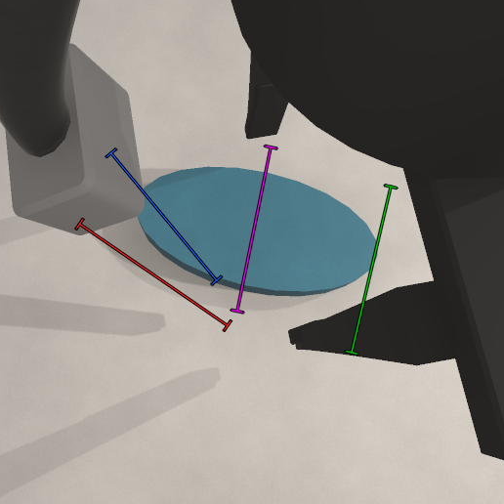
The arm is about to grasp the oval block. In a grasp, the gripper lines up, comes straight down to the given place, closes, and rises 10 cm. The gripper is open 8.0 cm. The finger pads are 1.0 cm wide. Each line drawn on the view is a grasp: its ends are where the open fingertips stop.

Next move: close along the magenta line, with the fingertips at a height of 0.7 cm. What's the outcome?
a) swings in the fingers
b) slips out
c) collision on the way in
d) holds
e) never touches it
d
